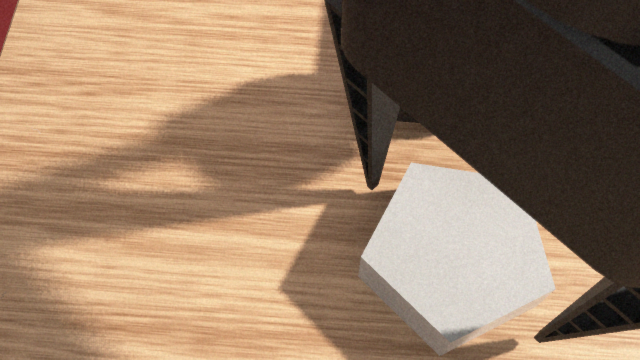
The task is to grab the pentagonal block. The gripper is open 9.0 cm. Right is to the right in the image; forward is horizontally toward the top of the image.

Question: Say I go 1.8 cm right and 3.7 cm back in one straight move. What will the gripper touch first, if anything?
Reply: The pentagonal block
